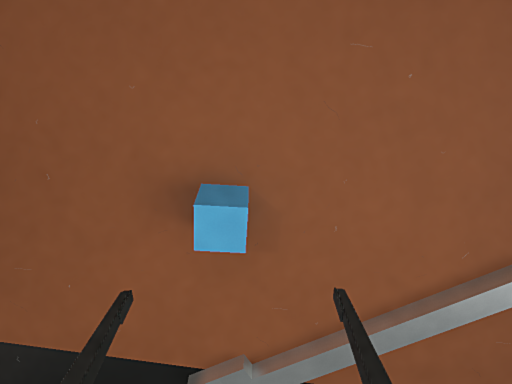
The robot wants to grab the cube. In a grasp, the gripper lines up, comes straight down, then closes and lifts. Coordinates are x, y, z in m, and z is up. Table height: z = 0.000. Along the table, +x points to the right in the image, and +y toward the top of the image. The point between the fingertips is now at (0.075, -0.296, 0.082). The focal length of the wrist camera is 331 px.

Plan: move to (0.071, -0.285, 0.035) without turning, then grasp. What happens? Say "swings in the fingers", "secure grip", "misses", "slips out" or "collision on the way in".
misses

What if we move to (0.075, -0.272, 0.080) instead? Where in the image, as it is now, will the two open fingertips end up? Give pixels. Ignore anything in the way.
(126, 250) and (337, 248)

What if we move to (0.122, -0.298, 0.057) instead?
(235, 265) and (408, 264)

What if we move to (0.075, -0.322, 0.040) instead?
(161, 281) and (314, 279)

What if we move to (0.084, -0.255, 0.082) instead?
(139, 219) and (364, 217)
